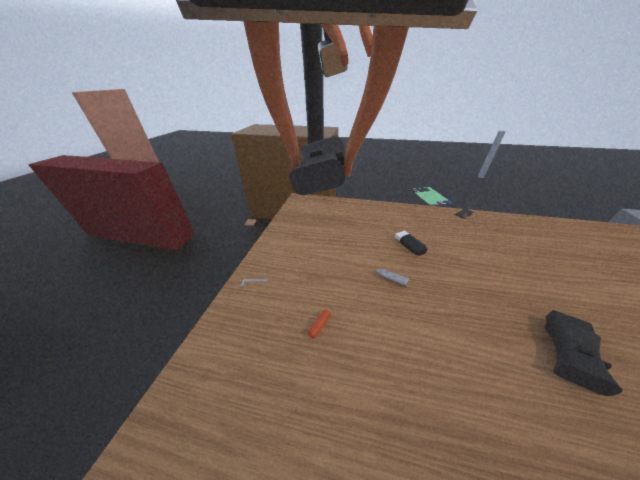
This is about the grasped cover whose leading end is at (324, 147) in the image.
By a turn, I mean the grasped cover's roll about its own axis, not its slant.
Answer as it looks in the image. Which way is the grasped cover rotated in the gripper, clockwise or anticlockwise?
Anticlockwise

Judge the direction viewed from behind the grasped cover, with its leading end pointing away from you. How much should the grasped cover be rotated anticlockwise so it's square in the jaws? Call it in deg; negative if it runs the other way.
-19
